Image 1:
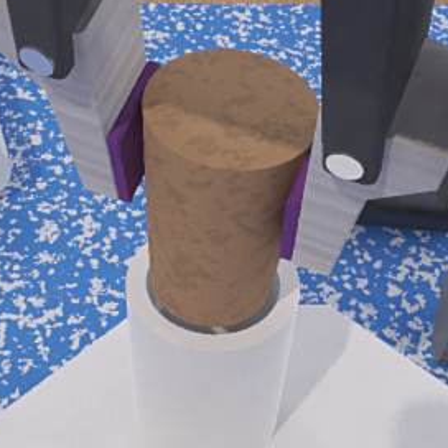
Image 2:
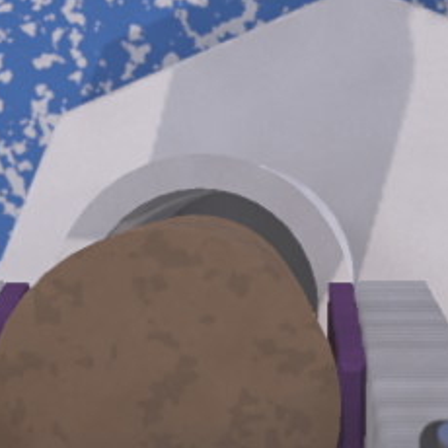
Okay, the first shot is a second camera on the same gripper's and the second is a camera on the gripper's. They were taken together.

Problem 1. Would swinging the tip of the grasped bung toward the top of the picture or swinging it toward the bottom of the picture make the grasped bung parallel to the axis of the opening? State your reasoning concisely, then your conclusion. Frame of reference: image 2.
Tip at (196, 322)
30 mm back along its center line: (173, 379)
If it were straight, that would be at (149, 359)
The difference has a component of 20.3 px toward the bottom of the picture
At about 12.47 px/mm, that's 20.3 / 12.47 = 1.6 mm
Its tail end leans asin(1.6 / 30) = 3° that way, so its tip points toward the top of the picture
So: down
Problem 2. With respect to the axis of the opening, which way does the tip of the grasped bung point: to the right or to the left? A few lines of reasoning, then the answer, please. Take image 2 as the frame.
Tip at (196, 322)
30 mm back along its center line: (173, 379)
If it were straight, that would be at (149, 359)
The difference has a component of 23.6 px to the right
At about 12.25 px/mm, that's 23.6 / 12.25 = 1.9 mm
Its tail end leans asin(1.9 / 30) = 4° that way, so its tip points to the left
So: left
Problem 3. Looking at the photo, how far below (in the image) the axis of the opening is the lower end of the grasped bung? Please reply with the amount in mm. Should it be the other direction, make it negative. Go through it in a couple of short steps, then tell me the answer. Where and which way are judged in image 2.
Tip at (196, 322), opening at (200, 306)
Gap along the axis ≈ 2.8 mm
Pushed straight in, it lands at (199, 319)
Its miss has a component of 12.7 px toward the bottom of the picture
Scale that way ≈ 9.42 px/mm
Offset = 12.7 / 9.42 = 1.3 mm
So: 1.3
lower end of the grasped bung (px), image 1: (210, 276)
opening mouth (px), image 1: (213, 282)
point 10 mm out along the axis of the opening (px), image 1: (215, 244)
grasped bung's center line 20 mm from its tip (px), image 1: (220, 201)
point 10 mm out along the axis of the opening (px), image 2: (187, 315)
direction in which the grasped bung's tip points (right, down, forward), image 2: [0.00, 0.01, 1.00]
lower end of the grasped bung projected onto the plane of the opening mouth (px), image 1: (210, 286)
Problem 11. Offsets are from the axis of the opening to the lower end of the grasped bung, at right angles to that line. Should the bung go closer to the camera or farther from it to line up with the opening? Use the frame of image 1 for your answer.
Farther
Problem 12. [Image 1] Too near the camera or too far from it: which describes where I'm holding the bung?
Too near the camera.
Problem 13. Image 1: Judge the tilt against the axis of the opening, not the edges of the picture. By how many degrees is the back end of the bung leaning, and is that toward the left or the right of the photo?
2°, toward the right.
